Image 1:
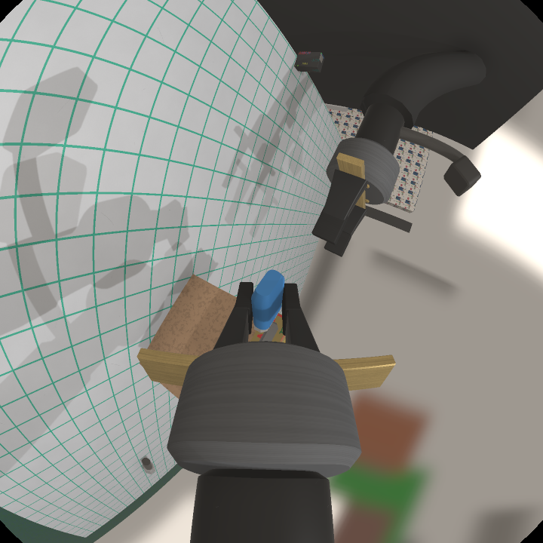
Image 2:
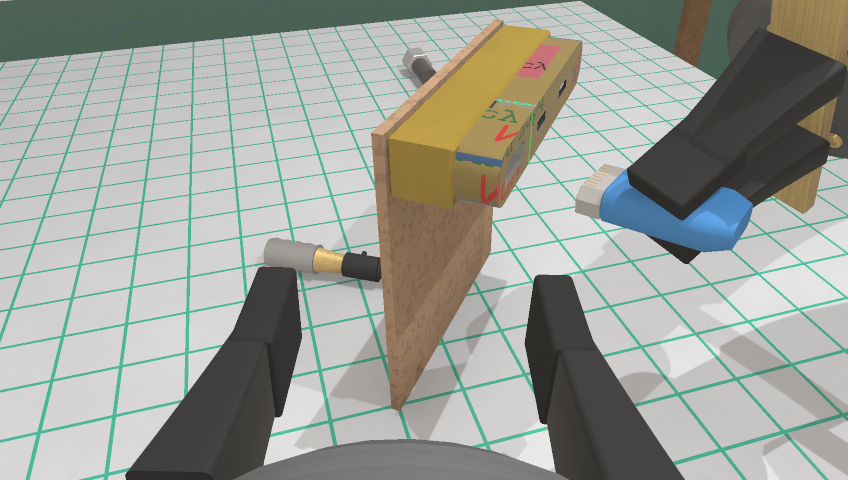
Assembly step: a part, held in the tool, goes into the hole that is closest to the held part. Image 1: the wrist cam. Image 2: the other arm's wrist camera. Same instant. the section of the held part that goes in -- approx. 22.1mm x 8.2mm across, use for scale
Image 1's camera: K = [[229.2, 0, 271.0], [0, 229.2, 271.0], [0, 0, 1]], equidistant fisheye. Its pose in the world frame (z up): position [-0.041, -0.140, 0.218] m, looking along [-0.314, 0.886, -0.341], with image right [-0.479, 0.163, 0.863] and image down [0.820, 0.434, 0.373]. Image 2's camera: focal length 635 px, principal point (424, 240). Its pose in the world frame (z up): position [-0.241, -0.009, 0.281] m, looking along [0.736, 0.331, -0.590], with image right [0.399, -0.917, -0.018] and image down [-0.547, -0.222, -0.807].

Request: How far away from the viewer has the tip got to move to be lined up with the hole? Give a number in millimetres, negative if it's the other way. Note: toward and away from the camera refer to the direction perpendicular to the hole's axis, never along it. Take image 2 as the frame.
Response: 6.4
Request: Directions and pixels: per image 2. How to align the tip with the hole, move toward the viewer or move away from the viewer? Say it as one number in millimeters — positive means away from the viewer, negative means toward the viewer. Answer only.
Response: 6.4
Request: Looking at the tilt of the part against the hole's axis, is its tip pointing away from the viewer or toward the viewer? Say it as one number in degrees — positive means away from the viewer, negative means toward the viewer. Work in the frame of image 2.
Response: 15
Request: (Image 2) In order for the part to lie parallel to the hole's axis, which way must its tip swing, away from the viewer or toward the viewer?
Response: toward
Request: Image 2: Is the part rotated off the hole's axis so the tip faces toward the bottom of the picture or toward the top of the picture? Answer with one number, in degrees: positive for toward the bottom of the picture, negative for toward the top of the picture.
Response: -4
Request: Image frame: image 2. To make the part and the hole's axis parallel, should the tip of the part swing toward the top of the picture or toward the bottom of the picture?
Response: down
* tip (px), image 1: (267, 319)
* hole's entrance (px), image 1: (268, 334)
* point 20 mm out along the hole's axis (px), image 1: (263, 330)
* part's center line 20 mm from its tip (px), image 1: (268, 305)
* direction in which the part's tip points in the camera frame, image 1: [-0.03, 0.61, 0.79]
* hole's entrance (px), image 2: (515, 161)
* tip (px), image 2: (592, 185)
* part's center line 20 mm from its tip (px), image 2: (653, 202)
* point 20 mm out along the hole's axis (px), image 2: (574, 172)
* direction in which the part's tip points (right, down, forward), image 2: [-0.78, -0.30, 0.55]
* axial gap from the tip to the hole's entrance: 27.2 mm
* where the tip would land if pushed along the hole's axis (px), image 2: (509, 169)
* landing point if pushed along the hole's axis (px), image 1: (273, 327)
